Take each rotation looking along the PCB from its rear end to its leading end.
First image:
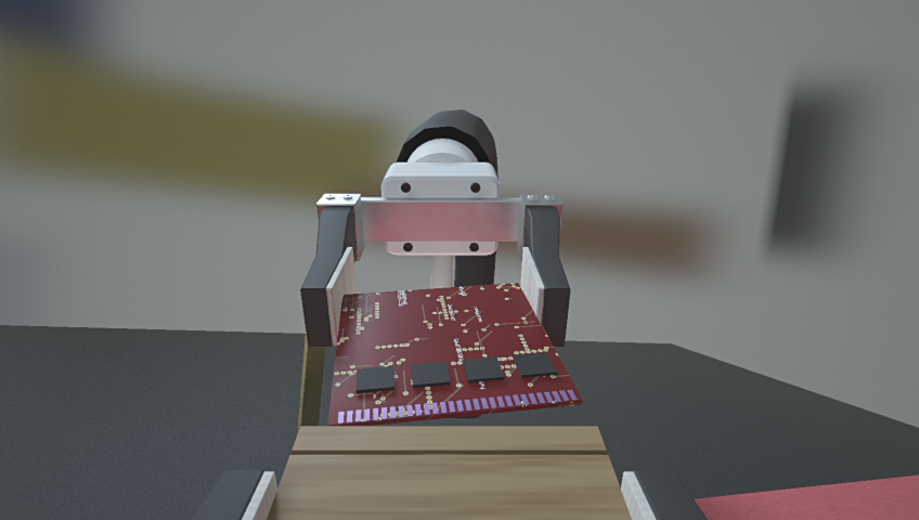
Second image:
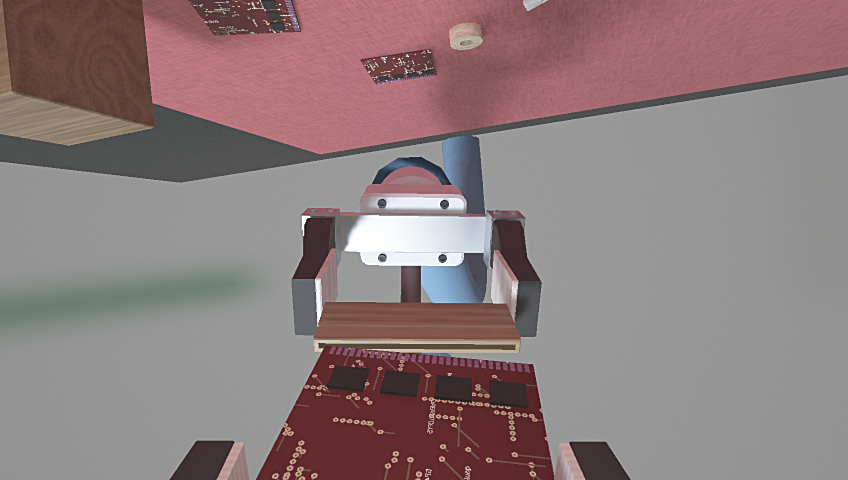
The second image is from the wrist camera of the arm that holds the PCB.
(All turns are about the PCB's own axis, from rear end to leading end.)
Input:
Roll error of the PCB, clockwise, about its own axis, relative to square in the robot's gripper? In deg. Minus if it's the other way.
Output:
0

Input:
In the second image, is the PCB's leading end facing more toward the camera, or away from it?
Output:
away
